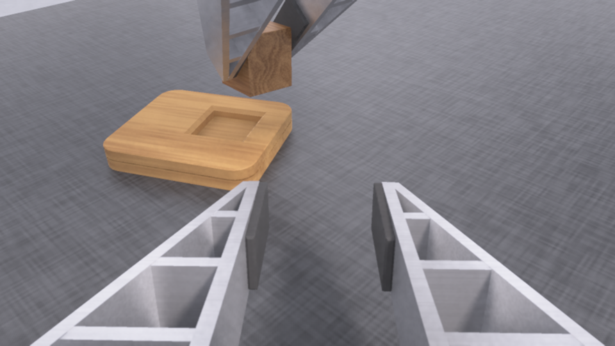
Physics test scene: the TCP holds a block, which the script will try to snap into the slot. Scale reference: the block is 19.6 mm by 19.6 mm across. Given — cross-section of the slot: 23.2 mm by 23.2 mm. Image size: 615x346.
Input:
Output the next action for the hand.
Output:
Swing the block's upper end 4° towards the camera, pivoting on its leading end. Twist it 34° counterclockwise, as seen from its upper end. Move the block 13.7 mm left and 7.0 mm away from the camera. Then push it straight in.
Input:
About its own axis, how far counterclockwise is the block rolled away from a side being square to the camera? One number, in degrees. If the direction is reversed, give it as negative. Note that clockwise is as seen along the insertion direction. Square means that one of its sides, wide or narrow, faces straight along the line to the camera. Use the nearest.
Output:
34
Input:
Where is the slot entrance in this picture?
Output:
(226, 122)
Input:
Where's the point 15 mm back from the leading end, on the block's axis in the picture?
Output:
(255, 47)
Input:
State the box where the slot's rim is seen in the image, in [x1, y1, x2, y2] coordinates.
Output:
[189, 107, 261, 139]
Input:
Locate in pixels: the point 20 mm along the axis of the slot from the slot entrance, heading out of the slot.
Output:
(221, 78)
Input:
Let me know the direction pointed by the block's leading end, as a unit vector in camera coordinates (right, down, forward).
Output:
[-0.01, 0.87, 0.49]
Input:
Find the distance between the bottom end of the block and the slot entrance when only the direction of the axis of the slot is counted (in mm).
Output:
19.4 mm
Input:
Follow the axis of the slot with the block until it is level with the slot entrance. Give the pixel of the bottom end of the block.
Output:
(260, 127)
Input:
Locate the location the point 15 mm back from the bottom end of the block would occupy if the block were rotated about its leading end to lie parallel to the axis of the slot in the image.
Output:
(254, 48)
